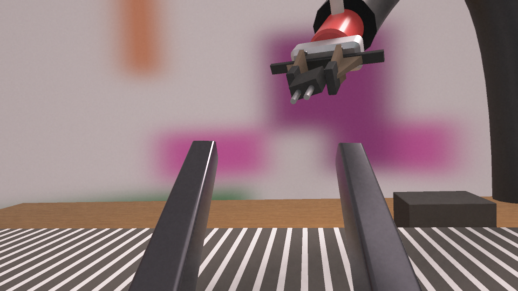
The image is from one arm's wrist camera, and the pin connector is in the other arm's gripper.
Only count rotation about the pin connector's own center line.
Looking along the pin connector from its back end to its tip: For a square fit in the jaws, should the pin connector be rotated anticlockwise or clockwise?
anticlockwise
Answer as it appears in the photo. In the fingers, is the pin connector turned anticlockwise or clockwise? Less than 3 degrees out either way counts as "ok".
anticlockwise
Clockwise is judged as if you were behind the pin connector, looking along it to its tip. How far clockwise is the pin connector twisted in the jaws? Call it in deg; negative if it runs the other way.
+13
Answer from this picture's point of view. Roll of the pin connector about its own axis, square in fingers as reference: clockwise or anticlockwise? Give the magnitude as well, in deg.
anticlockwise, 13 degrees
